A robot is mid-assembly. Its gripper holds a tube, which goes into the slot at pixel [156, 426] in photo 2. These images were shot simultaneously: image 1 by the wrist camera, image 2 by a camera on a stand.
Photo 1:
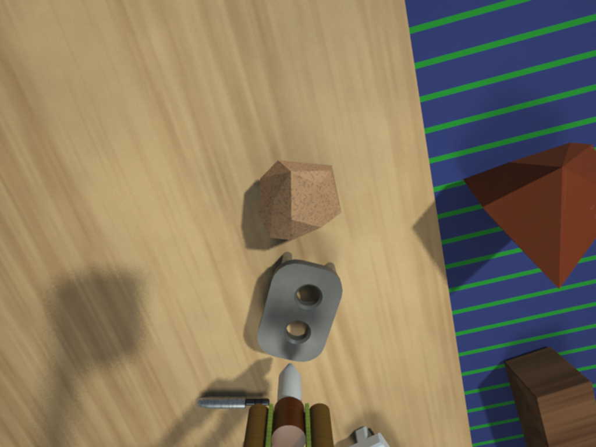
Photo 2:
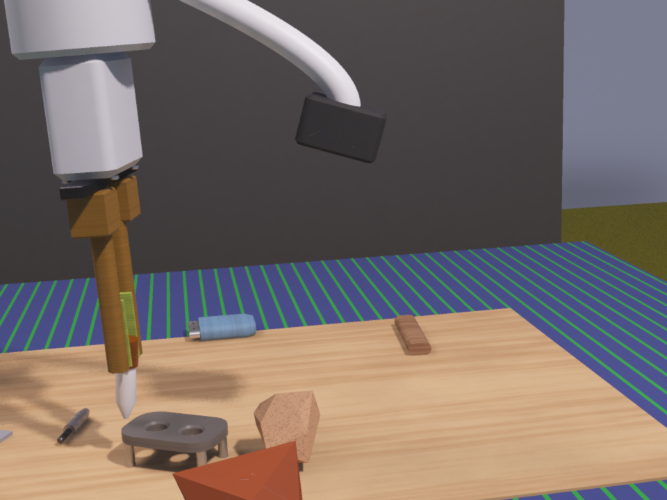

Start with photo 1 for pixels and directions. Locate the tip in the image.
(290, 365)

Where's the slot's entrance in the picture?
(297, 332)

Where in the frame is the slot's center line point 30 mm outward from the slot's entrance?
(297, 378)

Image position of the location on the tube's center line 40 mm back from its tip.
(288, 433)

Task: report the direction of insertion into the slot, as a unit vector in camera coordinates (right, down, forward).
[-0.01, -0.29, 0.96]

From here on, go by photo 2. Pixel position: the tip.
(125, 417)

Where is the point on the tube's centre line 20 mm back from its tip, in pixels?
(125, 381)

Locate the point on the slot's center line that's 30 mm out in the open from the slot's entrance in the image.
(151, 370)

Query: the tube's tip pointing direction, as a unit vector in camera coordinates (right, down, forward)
[-0.05, 0.97, 0.23]

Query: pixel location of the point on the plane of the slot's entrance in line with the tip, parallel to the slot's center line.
(126, 423)

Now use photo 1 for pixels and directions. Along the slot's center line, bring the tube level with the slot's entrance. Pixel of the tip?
(290, 361)

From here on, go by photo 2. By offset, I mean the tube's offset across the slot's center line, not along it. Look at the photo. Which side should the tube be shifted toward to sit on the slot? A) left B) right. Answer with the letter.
B

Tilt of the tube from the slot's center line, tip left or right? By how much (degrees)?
Left, 5°

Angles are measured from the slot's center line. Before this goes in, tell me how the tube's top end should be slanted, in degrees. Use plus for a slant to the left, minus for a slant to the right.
+5°

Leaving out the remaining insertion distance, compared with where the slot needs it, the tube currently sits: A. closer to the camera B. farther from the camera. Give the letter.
B

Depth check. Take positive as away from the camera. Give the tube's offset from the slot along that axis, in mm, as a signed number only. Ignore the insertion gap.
+8.5

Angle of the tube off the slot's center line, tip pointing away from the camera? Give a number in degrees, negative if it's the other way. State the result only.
2
